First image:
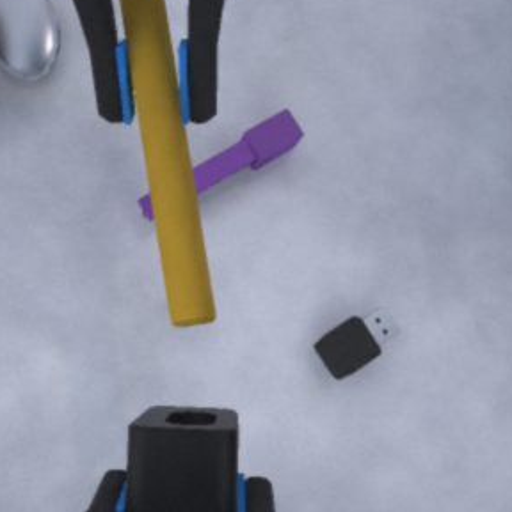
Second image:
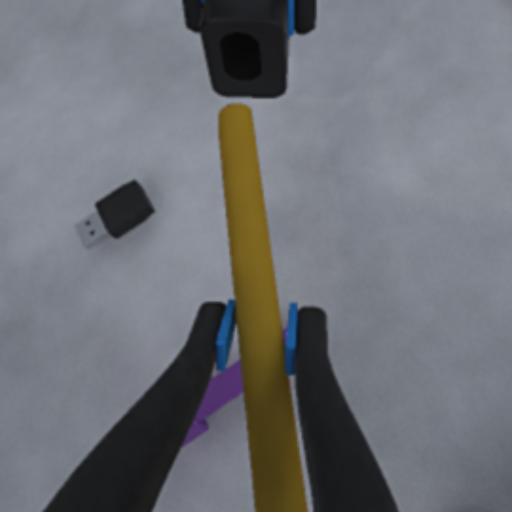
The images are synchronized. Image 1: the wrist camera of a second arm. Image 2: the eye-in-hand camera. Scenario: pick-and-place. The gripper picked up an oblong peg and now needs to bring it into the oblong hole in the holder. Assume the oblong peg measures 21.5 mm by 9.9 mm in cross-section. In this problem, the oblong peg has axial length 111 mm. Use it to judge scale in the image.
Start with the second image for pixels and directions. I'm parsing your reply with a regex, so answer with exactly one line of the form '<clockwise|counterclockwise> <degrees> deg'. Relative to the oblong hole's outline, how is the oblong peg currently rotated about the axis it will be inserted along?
clockwise 7 deg
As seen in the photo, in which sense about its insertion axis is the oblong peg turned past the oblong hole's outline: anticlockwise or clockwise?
clockwise
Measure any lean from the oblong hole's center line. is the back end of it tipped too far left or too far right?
right
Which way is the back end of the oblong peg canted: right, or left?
It's canted right.
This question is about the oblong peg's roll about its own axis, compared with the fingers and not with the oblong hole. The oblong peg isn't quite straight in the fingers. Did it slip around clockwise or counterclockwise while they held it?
It slipped around clockwise, 7 degrees.
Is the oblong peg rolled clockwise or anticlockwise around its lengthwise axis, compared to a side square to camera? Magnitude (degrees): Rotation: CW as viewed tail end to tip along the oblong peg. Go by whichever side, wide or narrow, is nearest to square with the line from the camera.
5 degrees clockwise
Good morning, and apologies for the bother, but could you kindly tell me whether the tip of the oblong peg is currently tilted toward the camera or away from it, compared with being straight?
Away
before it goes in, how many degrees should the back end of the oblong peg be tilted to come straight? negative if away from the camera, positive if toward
-2°
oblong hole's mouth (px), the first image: (191, 417)
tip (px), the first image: (195, 324)
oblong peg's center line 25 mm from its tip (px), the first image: (180, 231)
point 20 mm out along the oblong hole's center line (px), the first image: (194, 340)
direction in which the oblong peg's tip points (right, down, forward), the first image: [0.16, 0.99, -0.04]
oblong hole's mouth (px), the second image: (241, 57)
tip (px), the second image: (234, 121)
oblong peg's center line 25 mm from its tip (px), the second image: (243, 195)
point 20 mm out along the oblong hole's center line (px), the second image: (235, 109)
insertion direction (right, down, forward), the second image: [0.06, -0.85, 0.53]
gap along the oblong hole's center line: 24 mm
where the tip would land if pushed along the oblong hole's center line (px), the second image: (241, 59)
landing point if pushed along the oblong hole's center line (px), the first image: (192, 417)
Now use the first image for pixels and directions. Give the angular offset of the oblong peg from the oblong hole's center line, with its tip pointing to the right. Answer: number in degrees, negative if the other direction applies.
11
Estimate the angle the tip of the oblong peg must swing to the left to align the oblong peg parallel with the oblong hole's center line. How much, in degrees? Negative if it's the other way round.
11
